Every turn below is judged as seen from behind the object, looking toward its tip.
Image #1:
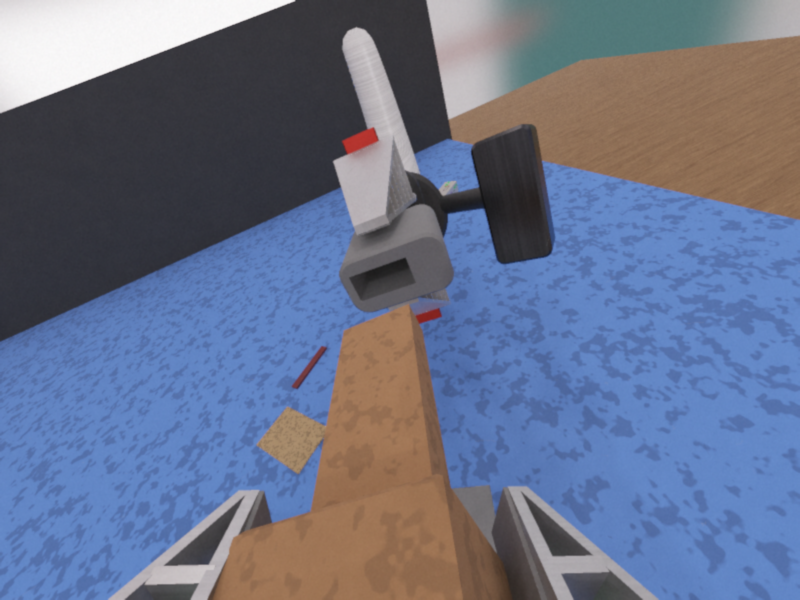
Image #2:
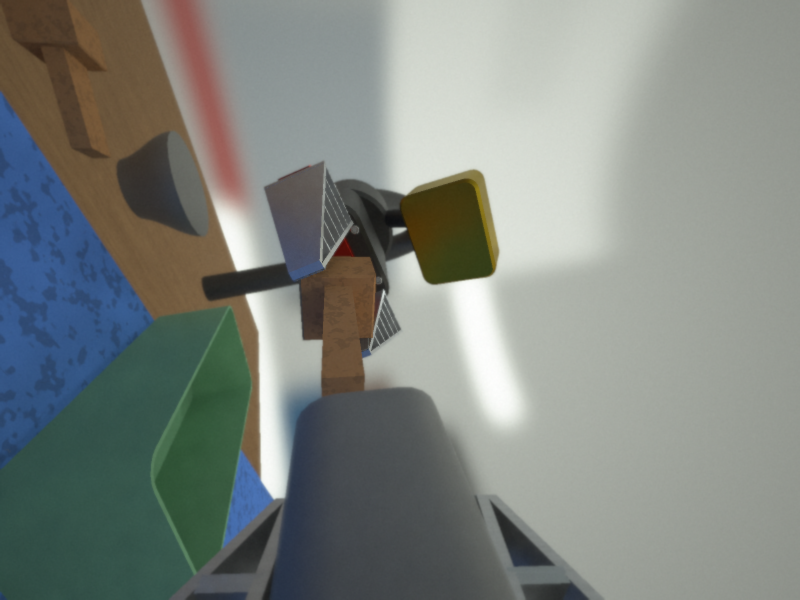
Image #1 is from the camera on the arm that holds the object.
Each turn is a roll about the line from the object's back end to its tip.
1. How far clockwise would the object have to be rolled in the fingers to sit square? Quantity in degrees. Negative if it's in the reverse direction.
26
